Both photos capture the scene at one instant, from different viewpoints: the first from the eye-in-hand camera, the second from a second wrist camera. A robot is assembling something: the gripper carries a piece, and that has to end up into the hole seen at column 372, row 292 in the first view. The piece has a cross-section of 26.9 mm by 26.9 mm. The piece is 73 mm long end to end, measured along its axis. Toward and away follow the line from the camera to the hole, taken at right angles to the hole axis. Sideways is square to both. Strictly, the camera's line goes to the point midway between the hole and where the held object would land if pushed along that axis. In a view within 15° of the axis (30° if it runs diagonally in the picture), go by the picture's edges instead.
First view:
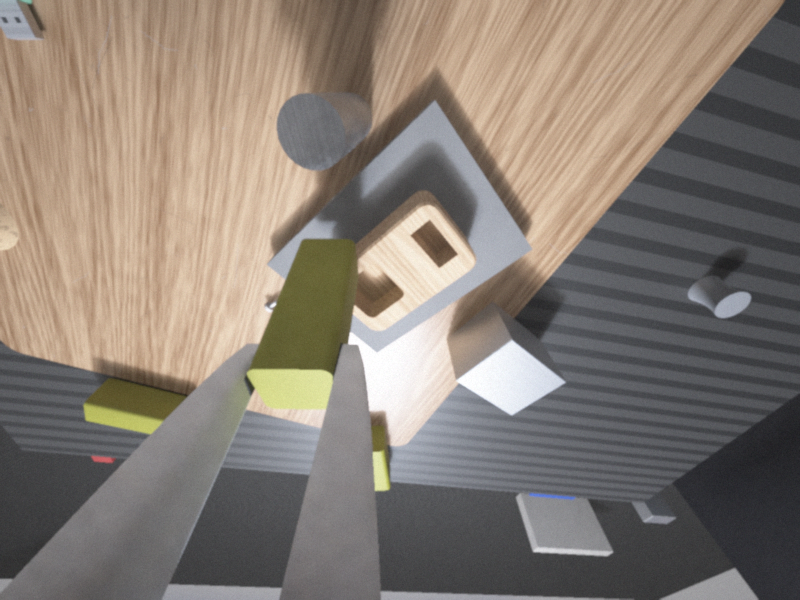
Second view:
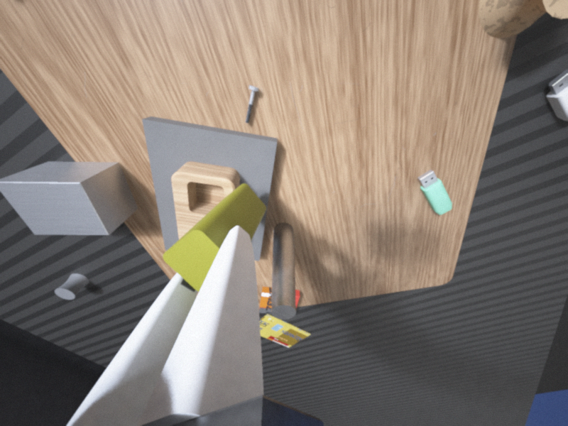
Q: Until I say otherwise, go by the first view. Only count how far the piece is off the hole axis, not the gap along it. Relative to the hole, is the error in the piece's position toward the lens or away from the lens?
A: Toward the lens
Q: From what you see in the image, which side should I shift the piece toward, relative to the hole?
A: The right
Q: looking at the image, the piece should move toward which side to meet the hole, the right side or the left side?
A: the right side
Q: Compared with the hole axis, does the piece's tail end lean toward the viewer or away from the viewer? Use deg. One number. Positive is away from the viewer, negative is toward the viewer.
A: 11
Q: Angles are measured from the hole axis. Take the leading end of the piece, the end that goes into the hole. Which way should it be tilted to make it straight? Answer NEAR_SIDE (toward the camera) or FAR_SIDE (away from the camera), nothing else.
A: FAR_SIDE
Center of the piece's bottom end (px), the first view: (330,261)
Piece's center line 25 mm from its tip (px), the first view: (322,294)
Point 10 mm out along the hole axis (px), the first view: (371,302)
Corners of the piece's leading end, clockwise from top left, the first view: (299,238), (355,239), (359,281), (309,280)
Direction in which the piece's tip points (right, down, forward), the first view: [0.00, -0.70, 0.71]
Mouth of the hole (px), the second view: (206,199)
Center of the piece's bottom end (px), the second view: (244,205)
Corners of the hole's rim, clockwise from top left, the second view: (186,180), (224,186), (223,216), (189,212)
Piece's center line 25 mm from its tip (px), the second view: (233,219)
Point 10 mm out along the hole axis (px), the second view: (202,206)
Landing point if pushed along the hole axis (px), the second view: (244,203)
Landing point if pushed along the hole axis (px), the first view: (331,258)
